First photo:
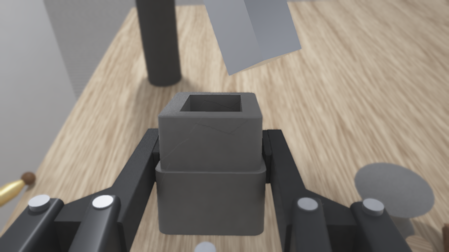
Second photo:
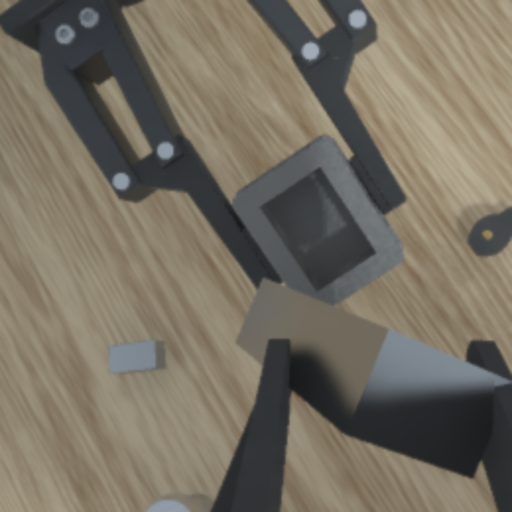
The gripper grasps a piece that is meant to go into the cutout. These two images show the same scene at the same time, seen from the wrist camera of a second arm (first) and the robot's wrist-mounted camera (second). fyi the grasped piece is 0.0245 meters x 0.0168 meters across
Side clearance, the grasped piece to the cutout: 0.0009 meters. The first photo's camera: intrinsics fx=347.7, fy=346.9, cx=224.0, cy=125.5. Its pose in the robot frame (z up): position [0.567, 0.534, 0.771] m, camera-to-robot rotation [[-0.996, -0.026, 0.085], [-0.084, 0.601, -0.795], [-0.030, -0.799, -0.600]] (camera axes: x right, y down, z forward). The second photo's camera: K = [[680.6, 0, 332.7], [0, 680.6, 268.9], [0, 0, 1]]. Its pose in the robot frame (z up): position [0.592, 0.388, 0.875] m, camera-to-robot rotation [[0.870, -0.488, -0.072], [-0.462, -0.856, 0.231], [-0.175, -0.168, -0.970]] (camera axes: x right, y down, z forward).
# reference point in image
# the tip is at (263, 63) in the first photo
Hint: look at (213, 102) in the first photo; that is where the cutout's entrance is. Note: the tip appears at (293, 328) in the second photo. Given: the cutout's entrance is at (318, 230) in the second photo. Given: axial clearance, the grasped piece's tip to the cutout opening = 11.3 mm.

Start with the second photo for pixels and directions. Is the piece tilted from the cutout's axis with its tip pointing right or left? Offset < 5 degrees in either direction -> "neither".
left
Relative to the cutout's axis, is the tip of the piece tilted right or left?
left
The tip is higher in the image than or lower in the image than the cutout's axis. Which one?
lower
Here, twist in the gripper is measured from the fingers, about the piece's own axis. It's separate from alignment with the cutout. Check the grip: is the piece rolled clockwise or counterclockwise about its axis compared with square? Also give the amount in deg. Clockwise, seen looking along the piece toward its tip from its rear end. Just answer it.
24 degrees clockwise
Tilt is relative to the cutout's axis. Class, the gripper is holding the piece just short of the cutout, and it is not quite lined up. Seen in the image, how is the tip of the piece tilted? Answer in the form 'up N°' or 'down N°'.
down 2°
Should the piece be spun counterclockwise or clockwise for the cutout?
Clockwise
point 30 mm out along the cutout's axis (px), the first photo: (212, 6)
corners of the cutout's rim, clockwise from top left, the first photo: (189, 94), (240, 94), (242, 111), (179, 111)
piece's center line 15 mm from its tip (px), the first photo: (250, 23)
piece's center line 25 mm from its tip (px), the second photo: (331, 349)
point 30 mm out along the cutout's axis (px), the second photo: (315, 243)
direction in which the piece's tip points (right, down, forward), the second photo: [-0.37, -0.10, 0.92]
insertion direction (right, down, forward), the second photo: [0.00, -0.15, 0.99]
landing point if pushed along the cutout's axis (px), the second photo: (296, 317)
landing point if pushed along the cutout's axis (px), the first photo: (262, 93)
